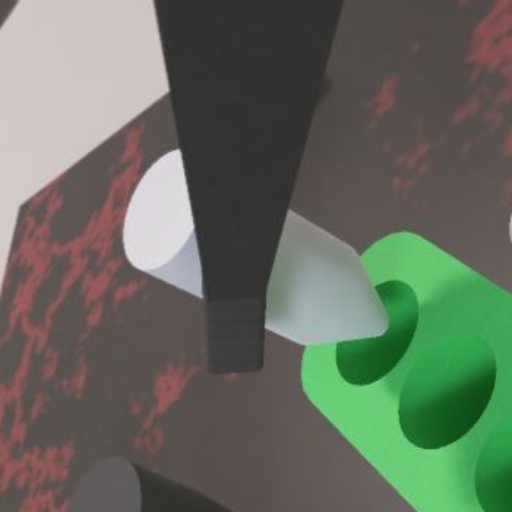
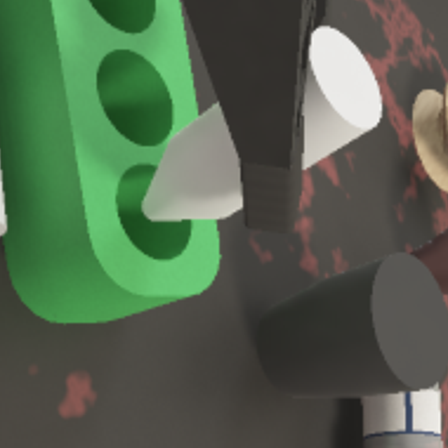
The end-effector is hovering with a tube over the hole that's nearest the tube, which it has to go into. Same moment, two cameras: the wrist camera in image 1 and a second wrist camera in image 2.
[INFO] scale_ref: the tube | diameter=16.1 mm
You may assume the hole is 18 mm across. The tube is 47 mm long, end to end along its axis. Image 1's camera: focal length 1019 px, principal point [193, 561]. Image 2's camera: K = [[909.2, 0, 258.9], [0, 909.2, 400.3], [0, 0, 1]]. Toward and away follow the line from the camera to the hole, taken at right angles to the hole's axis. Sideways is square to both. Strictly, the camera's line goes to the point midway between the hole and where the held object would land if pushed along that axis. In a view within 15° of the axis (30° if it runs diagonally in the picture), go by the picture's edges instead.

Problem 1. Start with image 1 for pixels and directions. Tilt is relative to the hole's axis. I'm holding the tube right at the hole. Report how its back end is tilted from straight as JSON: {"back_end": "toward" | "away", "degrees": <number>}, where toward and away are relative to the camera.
{"back_end": "toward", "degrees": 8.4}

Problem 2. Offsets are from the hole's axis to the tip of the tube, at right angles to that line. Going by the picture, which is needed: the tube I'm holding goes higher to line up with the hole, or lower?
lower

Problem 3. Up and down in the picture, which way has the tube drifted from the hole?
Up

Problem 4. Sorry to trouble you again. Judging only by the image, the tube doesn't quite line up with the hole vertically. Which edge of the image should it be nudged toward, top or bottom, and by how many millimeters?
Bottom, 1.4 mm
